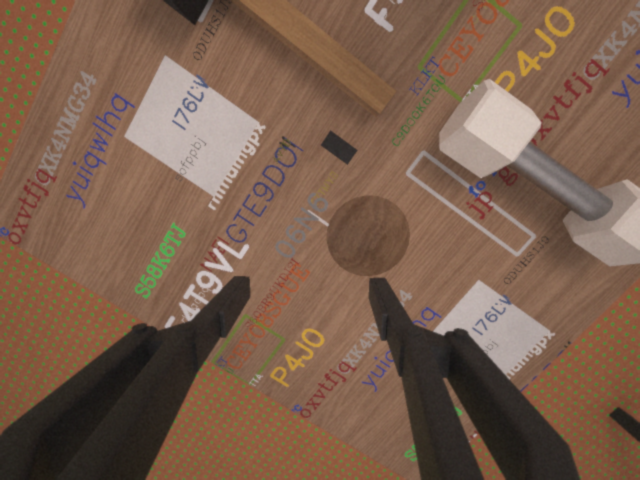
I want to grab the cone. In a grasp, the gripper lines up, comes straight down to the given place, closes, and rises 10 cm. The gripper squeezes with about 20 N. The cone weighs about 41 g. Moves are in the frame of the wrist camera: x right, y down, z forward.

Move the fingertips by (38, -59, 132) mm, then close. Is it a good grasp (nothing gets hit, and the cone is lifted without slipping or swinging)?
No

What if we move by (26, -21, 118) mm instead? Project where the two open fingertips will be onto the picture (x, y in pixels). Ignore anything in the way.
(308, 243) and (376, 244)

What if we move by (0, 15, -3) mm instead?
(249, 316) and (369, 318)

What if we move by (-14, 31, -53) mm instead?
(174, 398) and (351, 402)

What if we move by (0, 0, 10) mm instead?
(254, 283) and (365, 285)
